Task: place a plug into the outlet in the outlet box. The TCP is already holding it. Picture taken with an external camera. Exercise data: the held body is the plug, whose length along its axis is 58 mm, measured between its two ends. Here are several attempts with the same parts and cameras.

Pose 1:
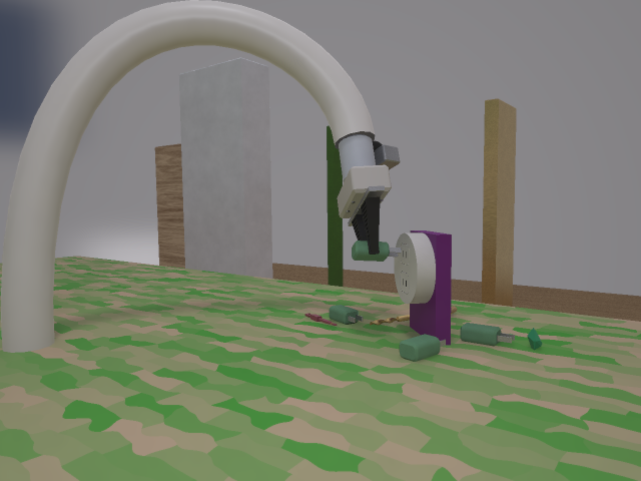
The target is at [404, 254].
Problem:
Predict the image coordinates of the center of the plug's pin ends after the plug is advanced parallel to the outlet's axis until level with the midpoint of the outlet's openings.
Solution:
[403, 252]
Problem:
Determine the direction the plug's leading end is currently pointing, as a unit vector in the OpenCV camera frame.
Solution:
[0.99, 0.04, 0.17]

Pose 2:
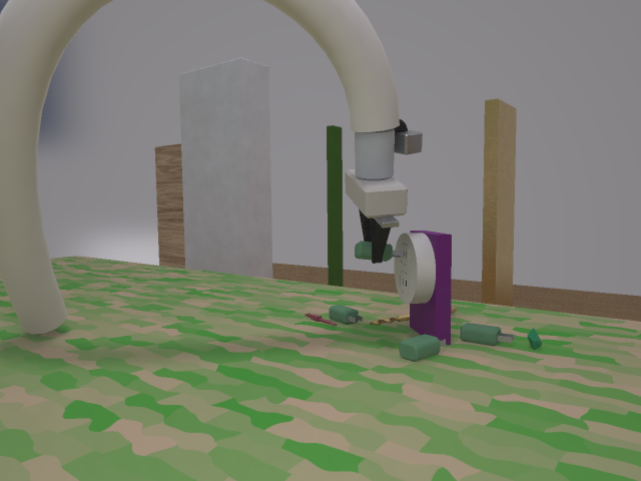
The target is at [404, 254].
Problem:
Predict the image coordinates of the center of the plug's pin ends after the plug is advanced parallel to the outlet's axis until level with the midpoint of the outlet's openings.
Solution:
[404, 254]
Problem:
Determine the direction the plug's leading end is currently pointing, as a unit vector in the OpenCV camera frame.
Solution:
[0.98, 0.10, 0.17]

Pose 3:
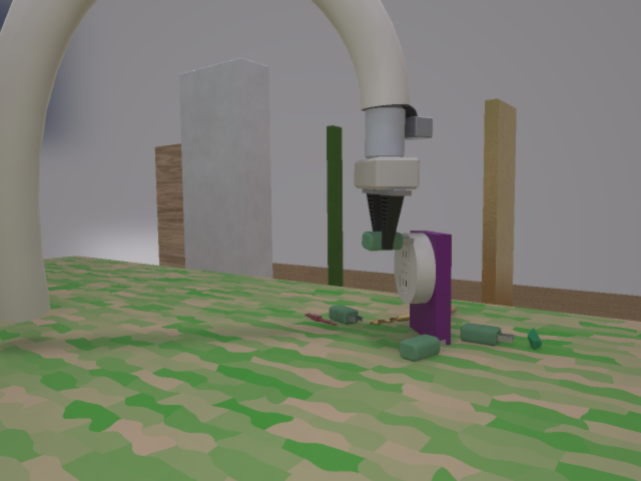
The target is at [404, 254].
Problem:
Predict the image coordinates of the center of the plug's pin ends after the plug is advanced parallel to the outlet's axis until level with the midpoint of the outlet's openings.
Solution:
[412, 239]
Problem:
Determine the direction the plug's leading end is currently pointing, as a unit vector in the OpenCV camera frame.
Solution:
[0.94, -0.02, 0.34]

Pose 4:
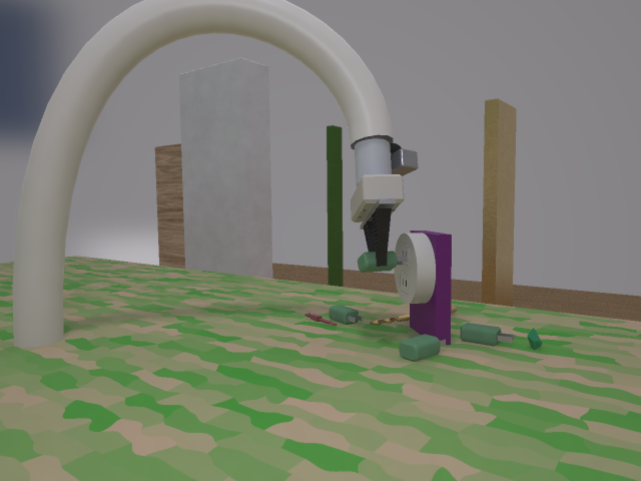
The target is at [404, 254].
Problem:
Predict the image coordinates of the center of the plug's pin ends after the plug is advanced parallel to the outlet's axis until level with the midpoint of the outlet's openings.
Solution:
[407, 260]
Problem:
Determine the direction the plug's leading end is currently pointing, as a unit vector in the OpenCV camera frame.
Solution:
[0.94, -0.03, 0.34]

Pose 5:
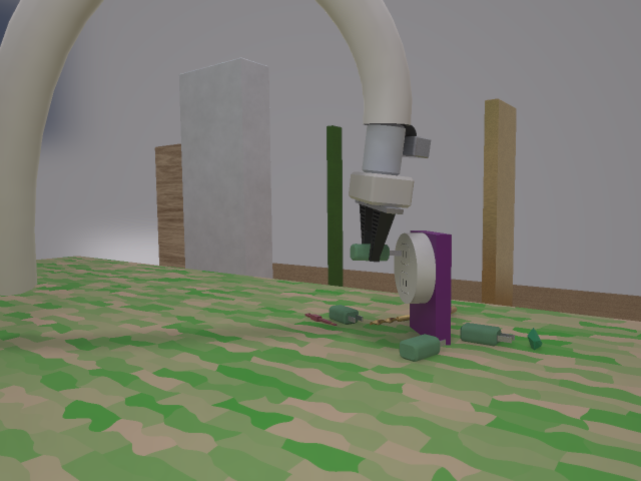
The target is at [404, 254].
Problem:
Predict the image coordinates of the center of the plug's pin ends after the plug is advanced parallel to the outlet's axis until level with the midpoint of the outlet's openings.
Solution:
[408, 252]
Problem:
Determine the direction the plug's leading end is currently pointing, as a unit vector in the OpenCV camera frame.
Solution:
[0.98, 0.03, 0.20]

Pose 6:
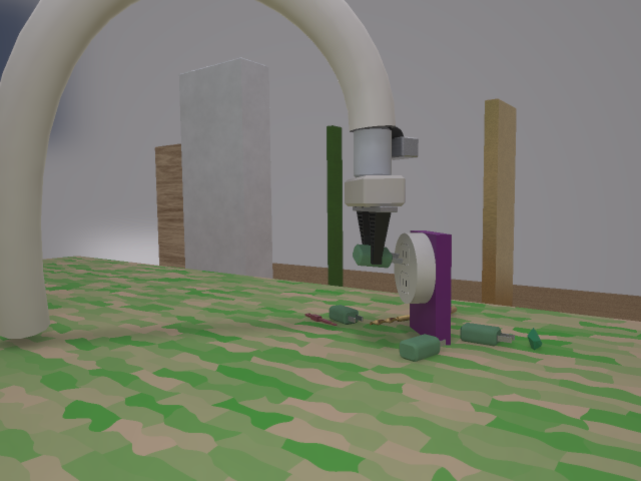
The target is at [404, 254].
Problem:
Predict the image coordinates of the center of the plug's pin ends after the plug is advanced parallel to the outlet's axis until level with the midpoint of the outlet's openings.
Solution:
[407, 258]
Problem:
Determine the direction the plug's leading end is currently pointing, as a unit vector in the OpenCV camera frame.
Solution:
[0.95, 0.09, 0.30]

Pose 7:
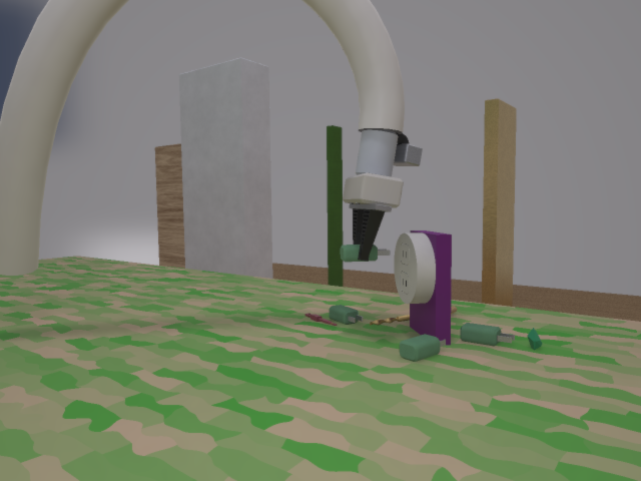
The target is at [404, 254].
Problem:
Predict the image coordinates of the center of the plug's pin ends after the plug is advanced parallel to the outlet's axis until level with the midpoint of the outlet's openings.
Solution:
[403, 251]
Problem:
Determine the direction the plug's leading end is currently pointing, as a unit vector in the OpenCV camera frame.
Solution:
[0.99, -0.02, 0.16]

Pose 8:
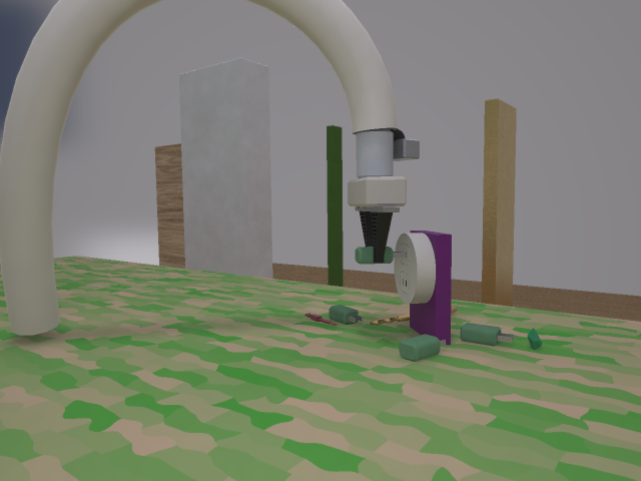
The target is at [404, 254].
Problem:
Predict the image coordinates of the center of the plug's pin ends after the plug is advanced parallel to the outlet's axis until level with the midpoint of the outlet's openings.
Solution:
[404, 254]
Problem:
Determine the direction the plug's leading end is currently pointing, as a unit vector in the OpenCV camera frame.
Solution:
[0.99, -0.02, 0.16]
